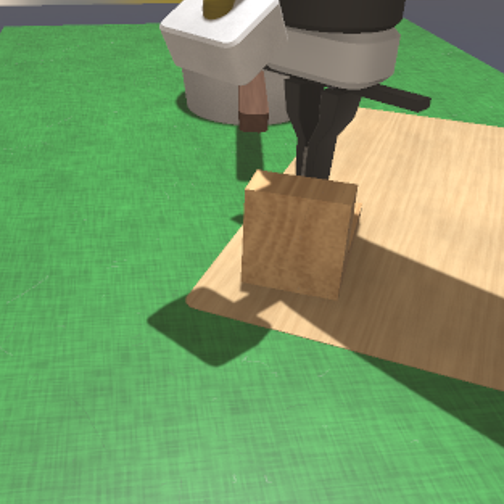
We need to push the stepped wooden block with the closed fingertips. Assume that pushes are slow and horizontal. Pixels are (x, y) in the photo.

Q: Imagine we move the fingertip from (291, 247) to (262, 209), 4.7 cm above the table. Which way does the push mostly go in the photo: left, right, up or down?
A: up

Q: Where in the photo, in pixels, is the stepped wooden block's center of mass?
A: (302, 232)

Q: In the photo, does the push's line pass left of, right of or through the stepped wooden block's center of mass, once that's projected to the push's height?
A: Left of it

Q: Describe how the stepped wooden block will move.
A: It slides, and turns clockwise by about 20° (seen from above).
